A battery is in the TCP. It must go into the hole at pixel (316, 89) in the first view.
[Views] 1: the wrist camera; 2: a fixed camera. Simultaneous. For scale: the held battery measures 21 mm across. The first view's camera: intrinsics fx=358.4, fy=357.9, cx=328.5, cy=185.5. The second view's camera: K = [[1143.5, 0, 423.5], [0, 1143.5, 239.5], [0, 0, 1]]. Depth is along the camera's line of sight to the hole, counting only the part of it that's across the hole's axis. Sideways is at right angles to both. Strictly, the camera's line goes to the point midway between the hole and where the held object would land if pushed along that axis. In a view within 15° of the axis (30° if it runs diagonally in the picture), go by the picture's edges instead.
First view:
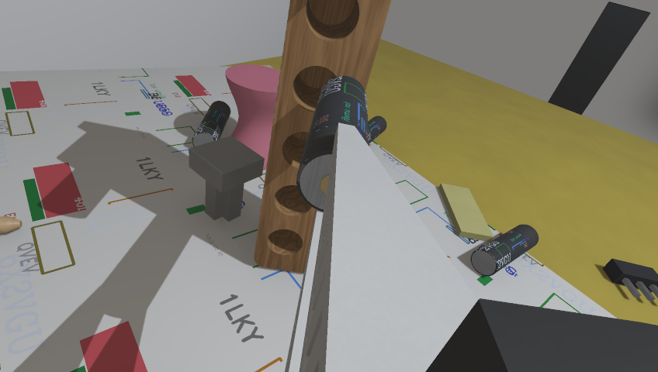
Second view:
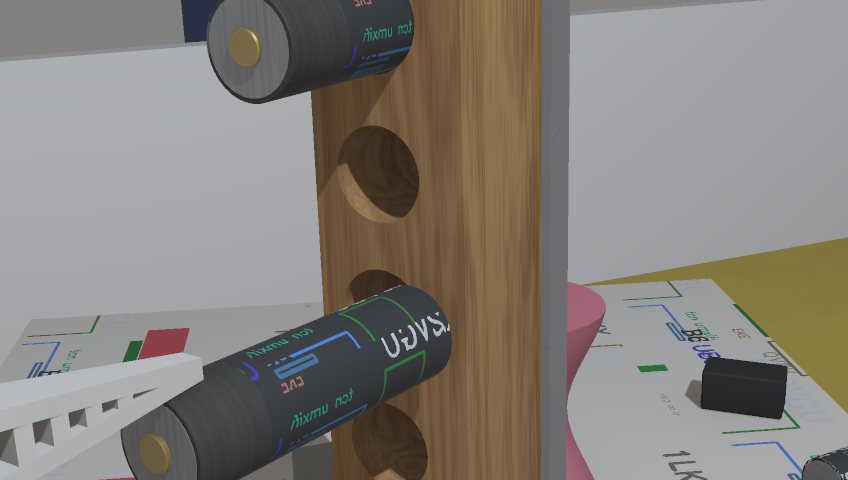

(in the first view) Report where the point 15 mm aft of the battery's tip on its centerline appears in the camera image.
(341, 111)
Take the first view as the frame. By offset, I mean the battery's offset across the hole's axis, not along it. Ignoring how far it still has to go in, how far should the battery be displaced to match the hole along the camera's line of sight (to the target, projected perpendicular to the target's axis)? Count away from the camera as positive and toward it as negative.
-2.2 mm
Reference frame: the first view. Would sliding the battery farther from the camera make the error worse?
Yes
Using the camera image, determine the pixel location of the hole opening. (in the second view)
(383, 315)
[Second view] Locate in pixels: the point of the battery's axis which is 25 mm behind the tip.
(336, 368)
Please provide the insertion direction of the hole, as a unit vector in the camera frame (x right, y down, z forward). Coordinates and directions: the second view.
[0.55, -0.27, 0.79]
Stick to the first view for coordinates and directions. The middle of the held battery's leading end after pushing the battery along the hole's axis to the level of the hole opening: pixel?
(342, 94)
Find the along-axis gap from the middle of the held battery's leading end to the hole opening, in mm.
5.7
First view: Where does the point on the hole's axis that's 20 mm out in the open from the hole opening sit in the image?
(315, 107)
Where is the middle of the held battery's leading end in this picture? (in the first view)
(342, 99)
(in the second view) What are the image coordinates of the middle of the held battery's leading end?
(413, 331)
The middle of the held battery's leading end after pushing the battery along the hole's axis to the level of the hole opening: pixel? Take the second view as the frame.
(428, 323)
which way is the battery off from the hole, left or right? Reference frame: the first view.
right
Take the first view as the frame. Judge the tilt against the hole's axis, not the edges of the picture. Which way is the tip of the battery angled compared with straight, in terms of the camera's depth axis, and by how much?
Away from the camera, 2°
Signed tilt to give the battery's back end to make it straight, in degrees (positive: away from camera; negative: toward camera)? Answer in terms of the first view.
+2°
